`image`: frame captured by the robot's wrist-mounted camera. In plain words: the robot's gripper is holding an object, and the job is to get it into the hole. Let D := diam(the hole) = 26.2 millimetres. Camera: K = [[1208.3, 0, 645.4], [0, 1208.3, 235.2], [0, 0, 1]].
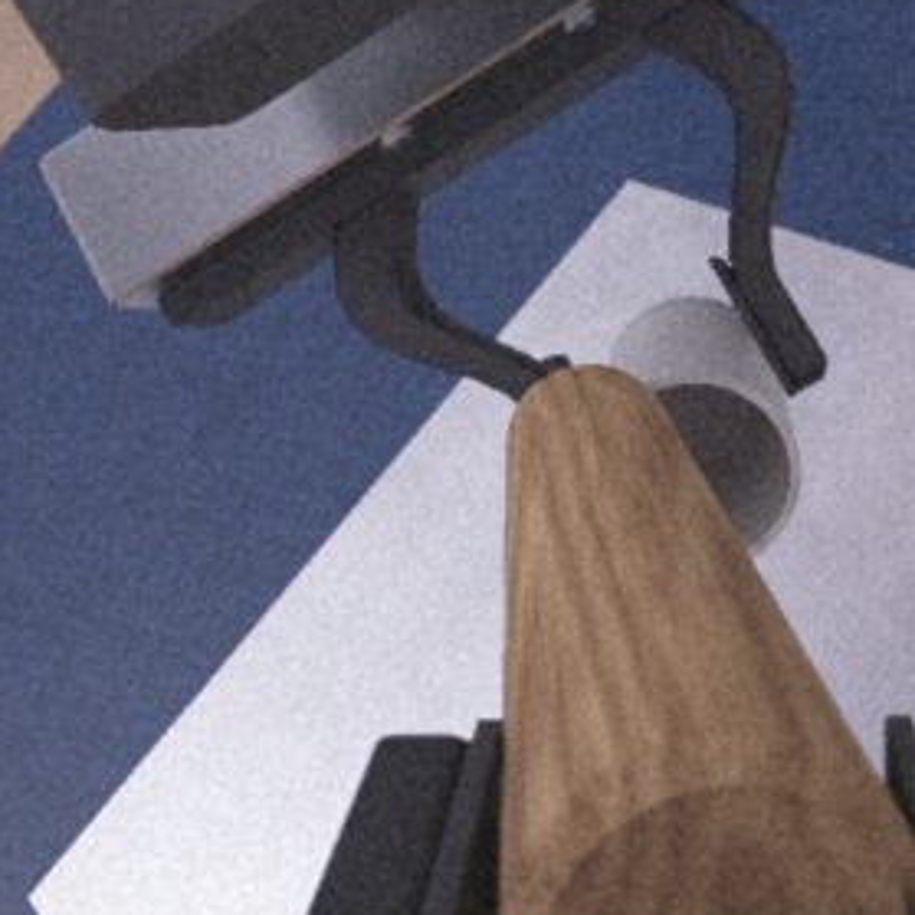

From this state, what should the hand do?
Tilt the object's tail end 7° to the left and 7° away from the viewer, pivoting on its leading end. Shift the object 14.7 mm to the right and 4.0 mm away from the viewer. Then slide it straight in.

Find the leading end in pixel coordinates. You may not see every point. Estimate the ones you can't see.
(588, 443)

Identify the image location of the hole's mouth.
(694, 475)

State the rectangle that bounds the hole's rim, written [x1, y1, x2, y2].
[599, 383, 790, 563]

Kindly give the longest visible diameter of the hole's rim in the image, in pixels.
192 px

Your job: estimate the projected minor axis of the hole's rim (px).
180 px

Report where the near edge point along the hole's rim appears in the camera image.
(703, 383)

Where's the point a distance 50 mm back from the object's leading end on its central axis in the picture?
(623, 575)

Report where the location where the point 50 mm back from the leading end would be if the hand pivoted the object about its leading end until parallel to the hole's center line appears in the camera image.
(548, 636)

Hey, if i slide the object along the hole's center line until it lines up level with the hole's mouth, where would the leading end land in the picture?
(589, 438)

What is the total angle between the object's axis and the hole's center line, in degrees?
10°
